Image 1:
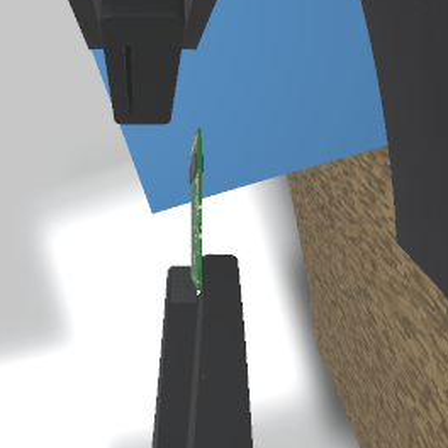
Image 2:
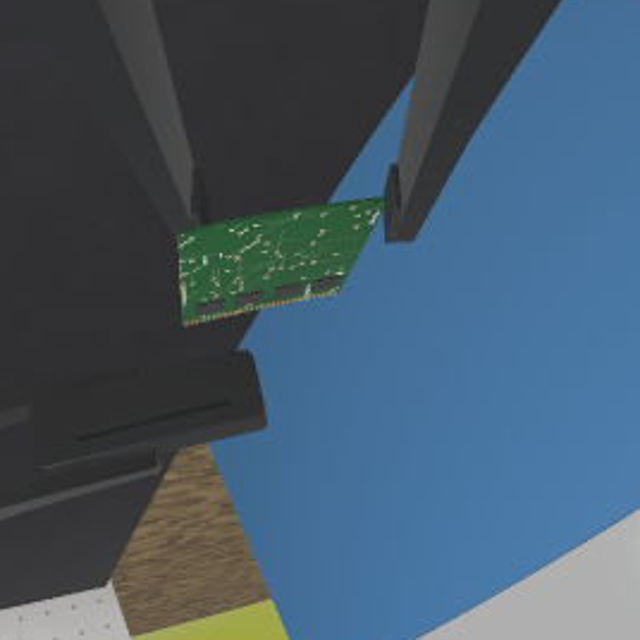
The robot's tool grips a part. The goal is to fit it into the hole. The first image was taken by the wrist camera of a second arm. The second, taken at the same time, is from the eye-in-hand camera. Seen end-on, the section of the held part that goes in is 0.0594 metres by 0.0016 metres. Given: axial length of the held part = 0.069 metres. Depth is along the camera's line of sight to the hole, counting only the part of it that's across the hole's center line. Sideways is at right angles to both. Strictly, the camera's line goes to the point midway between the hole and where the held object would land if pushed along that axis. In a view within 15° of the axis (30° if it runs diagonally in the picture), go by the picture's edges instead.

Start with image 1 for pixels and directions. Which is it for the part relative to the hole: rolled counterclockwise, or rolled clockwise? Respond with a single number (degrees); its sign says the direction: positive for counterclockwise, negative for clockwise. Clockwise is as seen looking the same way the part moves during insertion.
+3

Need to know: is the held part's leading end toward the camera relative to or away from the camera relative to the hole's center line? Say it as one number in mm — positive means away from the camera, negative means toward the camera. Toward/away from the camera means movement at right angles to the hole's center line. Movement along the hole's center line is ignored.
+50.4

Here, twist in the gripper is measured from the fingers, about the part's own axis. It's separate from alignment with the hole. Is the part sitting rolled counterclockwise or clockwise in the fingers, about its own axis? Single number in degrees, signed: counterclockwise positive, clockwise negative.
+14

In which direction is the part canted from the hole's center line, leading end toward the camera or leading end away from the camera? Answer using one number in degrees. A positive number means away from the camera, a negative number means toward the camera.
-9

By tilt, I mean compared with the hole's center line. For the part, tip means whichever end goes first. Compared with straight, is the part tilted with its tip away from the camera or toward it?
It's tilted with its tip toward the camera.
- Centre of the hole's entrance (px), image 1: x=129, y=85
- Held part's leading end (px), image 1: x=195, y=141
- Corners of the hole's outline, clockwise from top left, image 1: x=122, y=46, x=130, y=46, x=133, y=115, x=128, y=115
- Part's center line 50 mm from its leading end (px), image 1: x=195, y=243
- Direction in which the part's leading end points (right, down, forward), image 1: [0.00, -1.00, -0.06]
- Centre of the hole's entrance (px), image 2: x=151, y=419
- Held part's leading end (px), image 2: x=261, y=306
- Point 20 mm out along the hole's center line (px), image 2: x=138, y=408
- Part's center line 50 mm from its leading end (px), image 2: x=278, y=244
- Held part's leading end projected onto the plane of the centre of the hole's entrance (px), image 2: x=262, y=312
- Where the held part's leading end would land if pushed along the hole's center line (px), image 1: x=194, y=130

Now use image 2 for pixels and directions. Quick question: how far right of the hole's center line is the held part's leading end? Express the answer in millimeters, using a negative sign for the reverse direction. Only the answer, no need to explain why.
+55.2

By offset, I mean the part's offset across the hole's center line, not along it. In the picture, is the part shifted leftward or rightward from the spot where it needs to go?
It's shifted rightward.
